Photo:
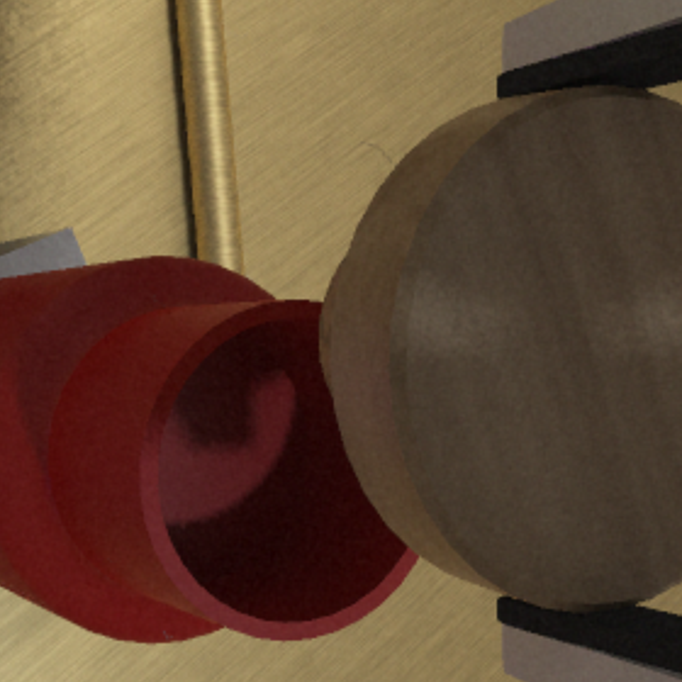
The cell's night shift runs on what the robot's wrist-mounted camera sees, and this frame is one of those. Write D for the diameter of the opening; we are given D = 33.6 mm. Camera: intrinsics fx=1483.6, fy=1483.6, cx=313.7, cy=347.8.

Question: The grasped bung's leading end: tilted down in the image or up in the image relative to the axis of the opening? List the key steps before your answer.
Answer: Leading end at (422, 334)
30 mm back along its center line: (612, 351)
If it were straight, that would be at (606, 331)
The difference has a component of 19.4 px down in the image
At about 11.48 px/mm, that's 19.4 / 11.48 = 1.7 mm
Its rear end leans asin(1.7 / 30) = 3° that way, so its leading end points up in the image
So: up
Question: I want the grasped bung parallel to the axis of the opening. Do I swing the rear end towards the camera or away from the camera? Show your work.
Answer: If it were straight, the grasped bung would be seen about 32° from end-on
It's seen about 33° from end-on
Its rear end leans 33 - 32 = 1° away from the camera, so its leading end points towards the camera
So: towards
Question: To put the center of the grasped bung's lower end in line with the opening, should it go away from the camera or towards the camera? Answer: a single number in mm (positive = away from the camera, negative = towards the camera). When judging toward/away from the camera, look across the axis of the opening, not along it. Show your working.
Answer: Leading end at (422, 334), opening at (299, 469)
Gap along the axis ≈ 12.9 mm
Pushed straight in, it lands at (361, 335)
Its miss has a component of 52.5 px away from the camera
Scale that way ≈ 7.9 px/mm
Offset = 52.5 / 7.9 = 6.6 mm
So: -6.6
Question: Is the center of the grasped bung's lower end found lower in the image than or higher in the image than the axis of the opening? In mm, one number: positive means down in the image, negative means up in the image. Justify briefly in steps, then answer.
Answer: Leading end at (422, 334), opening at (299, 469)
Gap along the axis ≈ 12.9 mm
Pushed straight in, it lands at (361, 335)
Its miss has a component of 138.6 px up in the image
Scale that way ≈ 9.0 px/mm
Offset = 138.6 / 9.0 = 15.4 mm
So: -15.4
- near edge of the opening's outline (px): (158, 464)
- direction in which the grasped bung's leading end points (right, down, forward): [-0.49, -0.06, 0.87]
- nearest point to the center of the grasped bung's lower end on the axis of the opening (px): (357, 479)
